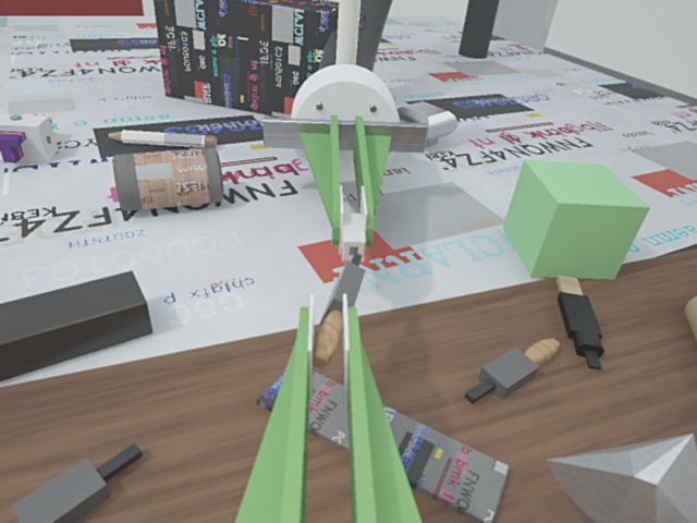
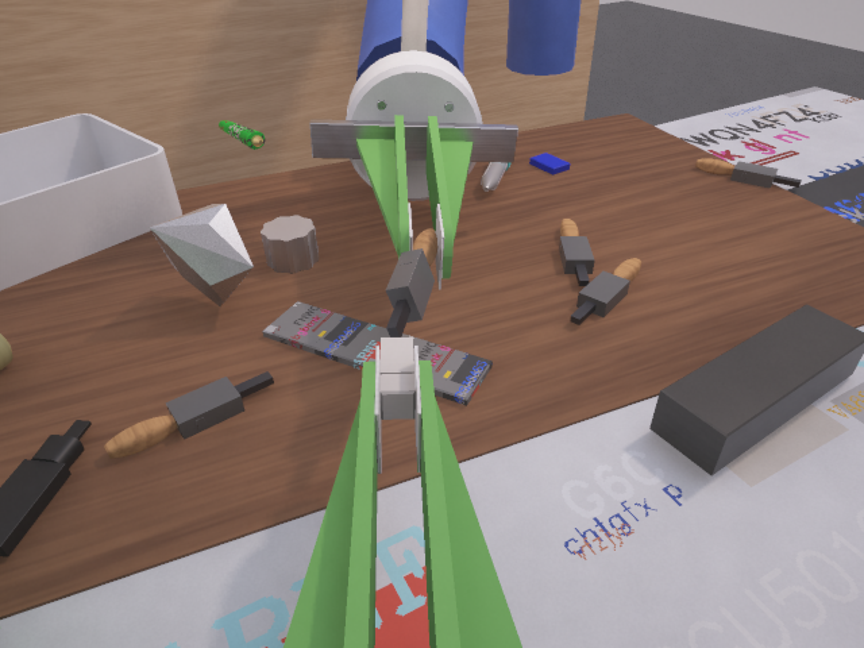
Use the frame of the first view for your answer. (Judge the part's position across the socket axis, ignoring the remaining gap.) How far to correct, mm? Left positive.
1 mm
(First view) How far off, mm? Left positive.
-1 mm
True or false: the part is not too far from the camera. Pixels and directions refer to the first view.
True
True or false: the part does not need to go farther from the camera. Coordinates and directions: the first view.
False
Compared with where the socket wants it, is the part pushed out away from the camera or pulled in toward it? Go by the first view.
Pulled in
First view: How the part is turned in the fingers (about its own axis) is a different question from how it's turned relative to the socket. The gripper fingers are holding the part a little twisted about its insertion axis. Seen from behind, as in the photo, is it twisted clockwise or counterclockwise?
Clockwise
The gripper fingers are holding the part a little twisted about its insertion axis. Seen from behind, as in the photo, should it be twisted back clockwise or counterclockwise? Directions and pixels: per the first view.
Counterclockwise
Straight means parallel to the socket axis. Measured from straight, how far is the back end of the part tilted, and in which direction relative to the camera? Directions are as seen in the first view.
3°, toward the camera
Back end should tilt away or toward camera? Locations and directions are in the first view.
away
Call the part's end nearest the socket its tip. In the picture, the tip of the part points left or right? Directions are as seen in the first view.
right
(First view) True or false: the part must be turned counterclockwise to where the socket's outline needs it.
True
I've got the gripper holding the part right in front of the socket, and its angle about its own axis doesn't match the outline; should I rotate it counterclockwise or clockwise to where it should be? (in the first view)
Rotate it 20° counterclockwise.
